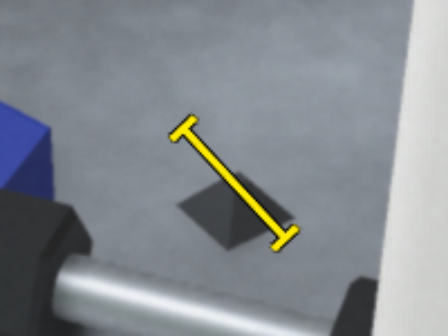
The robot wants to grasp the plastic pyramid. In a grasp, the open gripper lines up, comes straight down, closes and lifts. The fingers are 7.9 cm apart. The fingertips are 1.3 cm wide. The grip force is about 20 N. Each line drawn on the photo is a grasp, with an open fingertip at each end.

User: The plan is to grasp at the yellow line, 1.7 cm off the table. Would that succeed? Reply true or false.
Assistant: false
